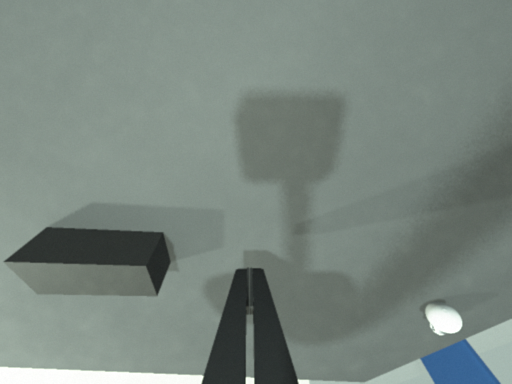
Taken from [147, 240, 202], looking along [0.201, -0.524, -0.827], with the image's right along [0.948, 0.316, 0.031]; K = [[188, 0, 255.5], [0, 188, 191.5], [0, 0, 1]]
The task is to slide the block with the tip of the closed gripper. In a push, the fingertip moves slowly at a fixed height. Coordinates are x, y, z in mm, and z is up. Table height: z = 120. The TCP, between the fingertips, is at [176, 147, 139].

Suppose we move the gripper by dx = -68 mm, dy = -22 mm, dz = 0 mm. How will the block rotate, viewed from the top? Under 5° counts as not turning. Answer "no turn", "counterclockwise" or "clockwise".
no turn

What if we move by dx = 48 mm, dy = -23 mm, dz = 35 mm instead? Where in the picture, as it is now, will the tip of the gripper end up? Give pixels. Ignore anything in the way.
[322, 369]

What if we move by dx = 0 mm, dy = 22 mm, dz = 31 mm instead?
[267, 314]

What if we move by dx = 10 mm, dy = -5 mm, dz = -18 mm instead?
[261, 253]

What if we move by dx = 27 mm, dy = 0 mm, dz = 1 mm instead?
[292, 279]
